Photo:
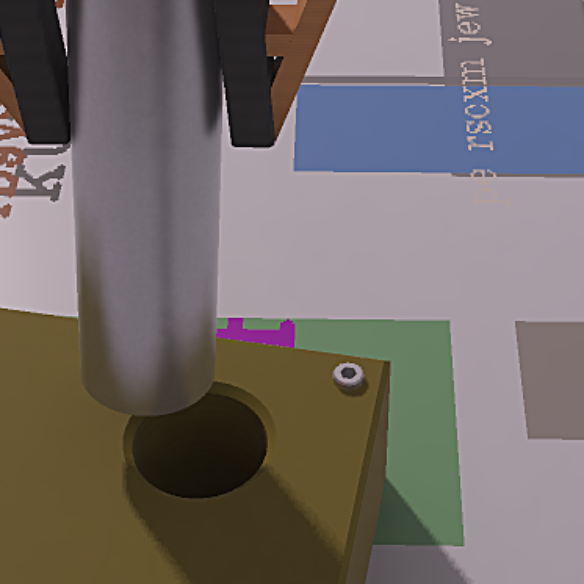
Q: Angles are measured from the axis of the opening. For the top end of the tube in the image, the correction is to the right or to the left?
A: left
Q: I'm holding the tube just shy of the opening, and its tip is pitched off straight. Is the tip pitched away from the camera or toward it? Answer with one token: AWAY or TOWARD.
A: TOWARD
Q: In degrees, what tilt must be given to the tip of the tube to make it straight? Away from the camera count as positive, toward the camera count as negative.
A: +6°
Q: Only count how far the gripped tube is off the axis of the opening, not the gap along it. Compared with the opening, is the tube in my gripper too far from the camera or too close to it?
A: It's too far from the camera.
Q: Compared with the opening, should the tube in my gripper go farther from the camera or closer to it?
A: It should go closer to the camera.
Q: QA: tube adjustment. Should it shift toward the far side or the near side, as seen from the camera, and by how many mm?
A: Near side, 5.4 mm
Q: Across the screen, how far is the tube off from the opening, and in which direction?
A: 6.2 mm to the left
